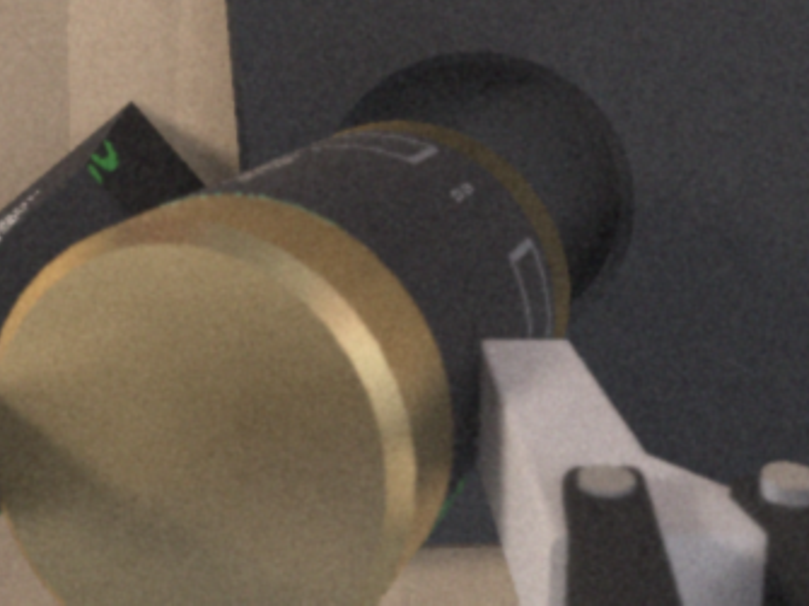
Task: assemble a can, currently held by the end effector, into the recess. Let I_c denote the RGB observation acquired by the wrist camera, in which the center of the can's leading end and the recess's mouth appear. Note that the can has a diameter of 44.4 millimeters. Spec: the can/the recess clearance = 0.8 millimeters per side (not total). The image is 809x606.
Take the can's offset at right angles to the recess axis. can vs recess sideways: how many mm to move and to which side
10.2 mm, right

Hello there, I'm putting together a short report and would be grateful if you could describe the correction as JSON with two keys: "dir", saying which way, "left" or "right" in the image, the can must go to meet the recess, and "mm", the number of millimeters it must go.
{"dir": "right", "mm": 10.2}

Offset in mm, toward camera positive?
1.1 mm

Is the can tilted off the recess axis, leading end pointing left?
no

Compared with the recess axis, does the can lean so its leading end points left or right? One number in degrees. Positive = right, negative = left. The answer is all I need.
16

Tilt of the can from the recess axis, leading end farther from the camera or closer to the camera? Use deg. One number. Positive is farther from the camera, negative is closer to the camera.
7
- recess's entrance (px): [474, 205]
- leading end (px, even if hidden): [410, 279]
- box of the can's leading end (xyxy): [273, 135, 556, 424]
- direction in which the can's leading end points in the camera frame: [0.38, -0.07, 0.92]
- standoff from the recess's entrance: 36.8 mm
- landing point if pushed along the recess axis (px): [409, 203]
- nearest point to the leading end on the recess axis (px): [485, 283]
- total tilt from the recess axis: 17°
